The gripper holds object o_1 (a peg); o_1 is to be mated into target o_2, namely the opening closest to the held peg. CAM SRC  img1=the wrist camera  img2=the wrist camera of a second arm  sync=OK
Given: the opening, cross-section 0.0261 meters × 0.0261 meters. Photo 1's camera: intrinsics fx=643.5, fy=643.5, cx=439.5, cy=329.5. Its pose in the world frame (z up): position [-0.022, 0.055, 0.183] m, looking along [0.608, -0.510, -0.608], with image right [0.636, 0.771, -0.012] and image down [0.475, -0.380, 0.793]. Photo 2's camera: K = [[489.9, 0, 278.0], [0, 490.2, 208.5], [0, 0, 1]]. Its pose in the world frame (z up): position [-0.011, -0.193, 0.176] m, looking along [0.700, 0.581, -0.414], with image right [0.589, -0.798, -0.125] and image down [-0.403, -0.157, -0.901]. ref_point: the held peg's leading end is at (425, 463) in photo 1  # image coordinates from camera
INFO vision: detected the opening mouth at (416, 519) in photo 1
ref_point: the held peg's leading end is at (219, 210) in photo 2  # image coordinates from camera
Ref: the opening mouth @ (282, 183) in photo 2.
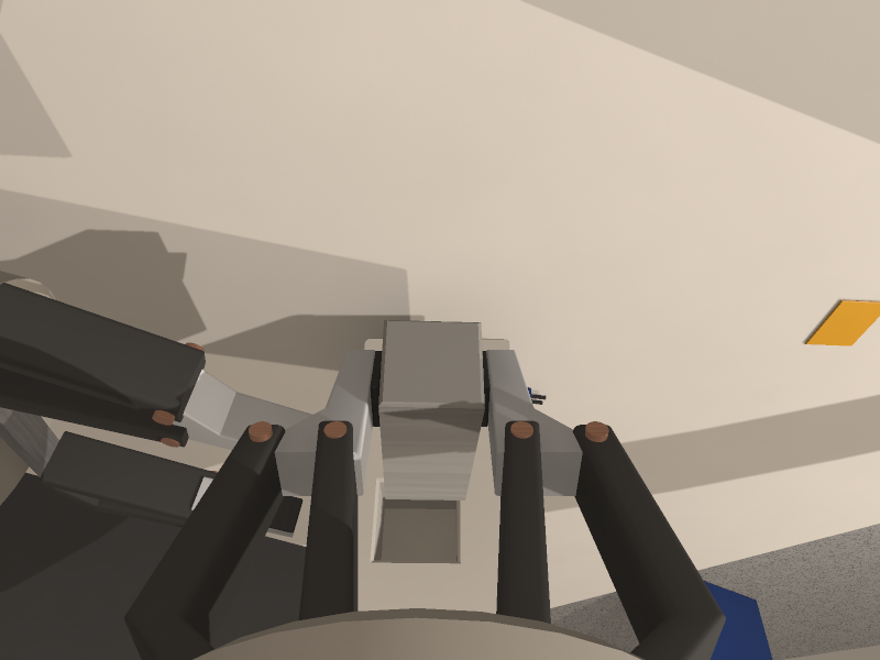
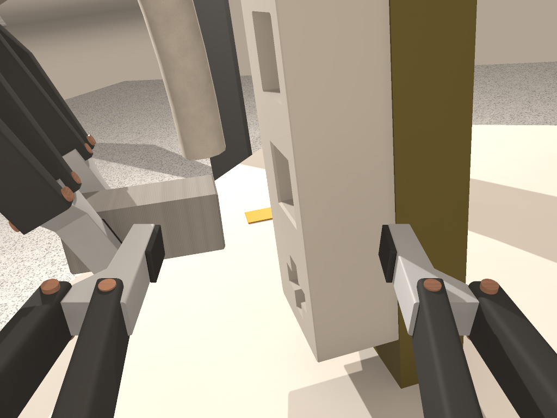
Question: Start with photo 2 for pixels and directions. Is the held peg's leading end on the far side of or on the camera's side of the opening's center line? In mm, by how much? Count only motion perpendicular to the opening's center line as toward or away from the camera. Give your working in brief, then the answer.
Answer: Photo 2: tip at (219, 210), opening at (282, 183)
Photo 1: tip at (425, 463), opening at (416, 519)
Let g be the gap along the axis, d the offset away from photo 2's camera, and s the offset downward in photo 2
s ≈ 5.0 mm
In photo 2 it looks 26.8 mm out along the axis: 0.98 g + 0.2 d = 26.8
In photo 1 it looks 4.3 mm across the axis (right is positive): 0.96 d - 0.27 s = 4.3
Solving: g = 26.1 mm, d = 5.9 mm
Answer: far side, 5.9 mm

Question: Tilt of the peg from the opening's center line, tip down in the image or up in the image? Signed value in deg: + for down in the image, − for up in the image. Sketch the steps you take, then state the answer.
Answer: Tip at (219, 210)
30 mm back along its center line: (142, 222)
If it were straight, that would be at (142, 227)
The difference has a component of 4.7 px up in the image
At about 2.59 px/mm, that's 4.7 / 2.59 = 1.8 mm
Its back end leans asin(1.8 / 30) = 3° that way, so its tip points down in the image
Answer: 3

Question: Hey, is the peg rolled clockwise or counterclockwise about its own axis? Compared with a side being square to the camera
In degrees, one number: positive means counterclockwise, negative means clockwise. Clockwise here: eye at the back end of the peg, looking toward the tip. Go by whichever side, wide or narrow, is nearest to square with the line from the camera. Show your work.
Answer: Across its tip, its midline runs from (215, 185) to (222, 234)
Square to the camera, that would run from (215, 183) to (223, 236)
So it's rolled about 23° clockwise
Answer: -23

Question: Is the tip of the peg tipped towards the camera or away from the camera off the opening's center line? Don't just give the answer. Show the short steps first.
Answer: If it were straight, the peg would be seen about 87° from end-on
It's seen about 88° from end-on
Its back end leans 88 - 87 = 1° away from the camera, so its tip points towards the camera
Answer: towards
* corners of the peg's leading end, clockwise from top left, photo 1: (391, 430), (460, 431), (462, 498), (388, 497)
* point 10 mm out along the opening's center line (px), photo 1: (415, 507)
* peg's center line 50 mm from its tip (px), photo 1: (431, 377)
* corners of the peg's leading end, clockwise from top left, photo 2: (213, 176), (218, 195), (225, 246), (220, 223)
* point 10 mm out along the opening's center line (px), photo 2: (258, 188)
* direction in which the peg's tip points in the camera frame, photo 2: [0.98, -0.15, 0.15]
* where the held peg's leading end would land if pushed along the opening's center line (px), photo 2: (282, 196)
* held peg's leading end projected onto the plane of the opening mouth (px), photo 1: (427, 498)
